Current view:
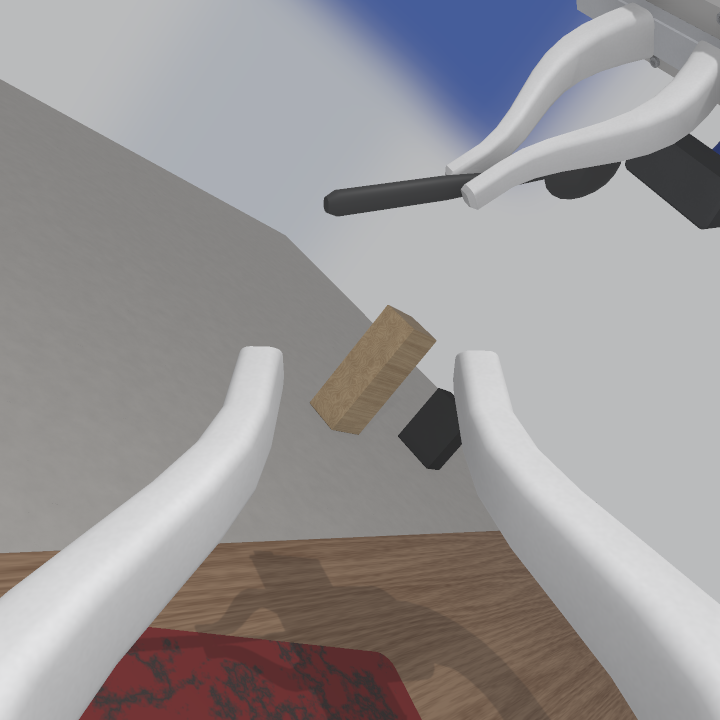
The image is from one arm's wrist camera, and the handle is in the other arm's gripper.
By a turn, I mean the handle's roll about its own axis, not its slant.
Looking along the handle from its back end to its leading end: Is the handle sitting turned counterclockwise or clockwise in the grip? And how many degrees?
Clockwise, 8.7°

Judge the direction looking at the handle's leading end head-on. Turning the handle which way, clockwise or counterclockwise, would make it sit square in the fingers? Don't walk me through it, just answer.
Clockwise

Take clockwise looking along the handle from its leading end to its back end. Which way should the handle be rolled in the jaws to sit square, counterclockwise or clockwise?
Clockwise

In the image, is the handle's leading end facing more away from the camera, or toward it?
Toward
